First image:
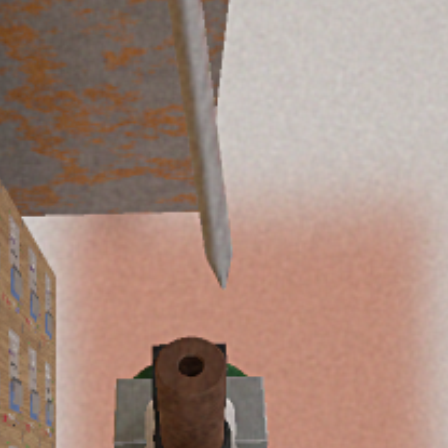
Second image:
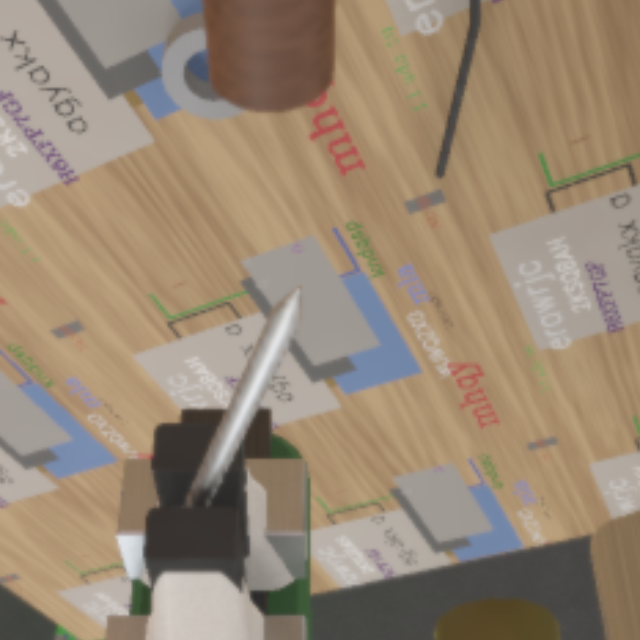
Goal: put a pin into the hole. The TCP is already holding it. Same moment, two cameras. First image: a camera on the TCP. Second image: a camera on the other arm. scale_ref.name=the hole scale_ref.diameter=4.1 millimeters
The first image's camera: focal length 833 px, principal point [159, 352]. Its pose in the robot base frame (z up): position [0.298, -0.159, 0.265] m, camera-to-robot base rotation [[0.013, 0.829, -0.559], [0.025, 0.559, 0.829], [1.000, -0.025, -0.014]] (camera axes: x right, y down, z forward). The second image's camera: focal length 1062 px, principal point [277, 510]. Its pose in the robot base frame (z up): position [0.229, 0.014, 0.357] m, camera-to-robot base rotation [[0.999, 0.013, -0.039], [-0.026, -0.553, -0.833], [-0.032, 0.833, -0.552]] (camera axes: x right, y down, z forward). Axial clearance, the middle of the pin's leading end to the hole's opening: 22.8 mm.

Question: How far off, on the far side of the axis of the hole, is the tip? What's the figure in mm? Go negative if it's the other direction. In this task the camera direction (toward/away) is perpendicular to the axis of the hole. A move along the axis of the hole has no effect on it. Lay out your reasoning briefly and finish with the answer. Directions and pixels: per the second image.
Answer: The second image: tip at [300, 287], hole at [271, 75]
The first image: tip at [223, 288], hole at [190, 364]
Let g be the gap along the axis, d the offset away from the second image's camera, and s the offset to the right in the second image
s ≈ 2.4 mm
In the second image it looks 21.5 mm out along the axis: 0.82 g - 0.58 d + 0.01 s = 21.5
In the first image it looks 4.8 mm across the axis (right is positive): -1.0 d - 0.03 s = 4.8
Solving: g = 22.7 mm, d = -4.9 mm
Answer: -4.9
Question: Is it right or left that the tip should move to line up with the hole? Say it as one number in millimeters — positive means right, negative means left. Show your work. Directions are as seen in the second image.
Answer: Tip at [300, 287], hole at [271, 75]
Gap along the axis ≈ 22.8 mm
Pushed straight in, it lands at [298, 108]
Its miss has a component of 25.5 px right
Scale that way ≈ 10.84 px/mm
Offset = 25.5 / 10.84 = 2.4 mm
Answer: -2.4
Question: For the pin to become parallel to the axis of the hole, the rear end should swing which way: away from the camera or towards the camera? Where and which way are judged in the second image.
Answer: towards
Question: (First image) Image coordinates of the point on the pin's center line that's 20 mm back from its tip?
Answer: [205, 154]
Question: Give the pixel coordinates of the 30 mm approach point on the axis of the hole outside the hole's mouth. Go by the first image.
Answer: [187, 240]
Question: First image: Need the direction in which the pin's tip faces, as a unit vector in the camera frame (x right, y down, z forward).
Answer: [0.16, 0.77, 0.62]
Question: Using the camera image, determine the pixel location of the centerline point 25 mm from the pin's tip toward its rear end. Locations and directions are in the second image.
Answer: [245, 401]
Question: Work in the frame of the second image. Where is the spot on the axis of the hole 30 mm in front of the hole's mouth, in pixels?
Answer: [279, 301]
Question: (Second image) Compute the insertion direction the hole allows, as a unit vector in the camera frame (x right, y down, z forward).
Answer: [-0.03, -0.54, -0.84]
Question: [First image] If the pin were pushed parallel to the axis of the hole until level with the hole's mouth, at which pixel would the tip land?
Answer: [220, 377]
